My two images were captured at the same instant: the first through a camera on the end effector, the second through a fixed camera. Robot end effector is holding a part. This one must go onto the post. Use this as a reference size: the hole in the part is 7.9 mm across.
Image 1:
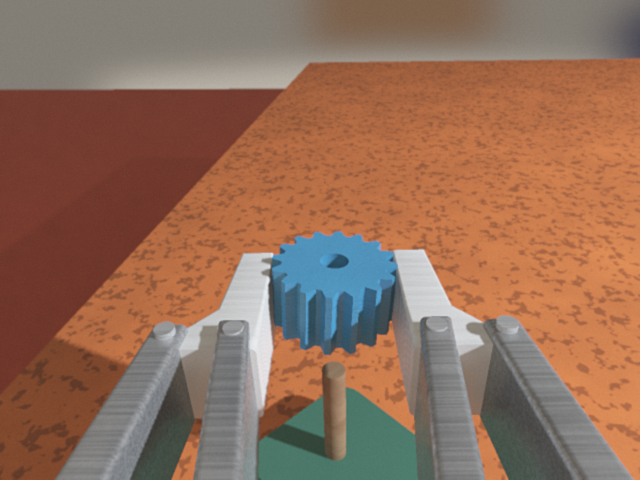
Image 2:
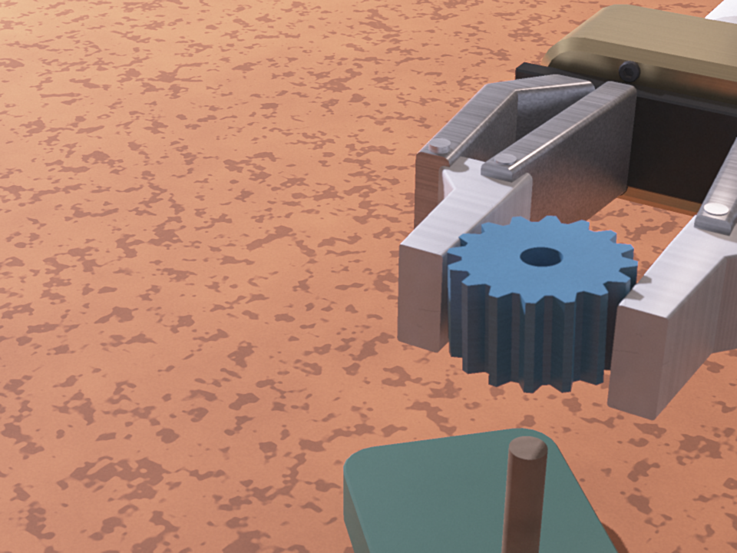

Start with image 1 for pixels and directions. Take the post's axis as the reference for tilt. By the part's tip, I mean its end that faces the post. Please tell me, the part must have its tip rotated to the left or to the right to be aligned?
To the right.
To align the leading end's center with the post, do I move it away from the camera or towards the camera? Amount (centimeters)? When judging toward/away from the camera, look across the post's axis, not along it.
0.2 cm away
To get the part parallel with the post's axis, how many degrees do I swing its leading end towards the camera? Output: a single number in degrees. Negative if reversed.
0
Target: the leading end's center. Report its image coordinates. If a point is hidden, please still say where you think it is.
(332, 314)
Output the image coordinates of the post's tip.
(333, 369)
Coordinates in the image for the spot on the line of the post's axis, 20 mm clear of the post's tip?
(332, 319)
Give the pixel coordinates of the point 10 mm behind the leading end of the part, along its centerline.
(333, 285)
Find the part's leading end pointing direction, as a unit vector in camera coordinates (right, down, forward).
[-0.02, 0.87, 0.49]
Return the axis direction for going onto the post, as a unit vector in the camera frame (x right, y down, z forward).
[0.03, 0.87, 0.48]
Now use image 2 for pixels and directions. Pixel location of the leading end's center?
(539, 343)
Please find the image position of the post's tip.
(528, 447)
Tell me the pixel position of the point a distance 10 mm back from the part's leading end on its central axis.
(540, 296)
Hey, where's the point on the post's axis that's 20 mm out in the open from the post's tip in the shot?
(535, 361)
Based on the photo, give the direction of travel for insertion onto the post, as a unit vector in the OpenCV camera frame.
[-0.01, 0.87, 0.50]
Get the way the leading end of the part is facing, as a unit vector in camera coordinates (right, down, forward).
[0.04, 0.88, 0.47]
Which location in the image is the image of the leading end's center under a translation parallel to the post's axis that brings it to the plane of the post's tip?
(531, 443)
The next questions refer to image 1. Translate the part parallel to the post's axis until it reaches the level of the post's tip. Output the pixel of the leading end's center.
(333, 373)
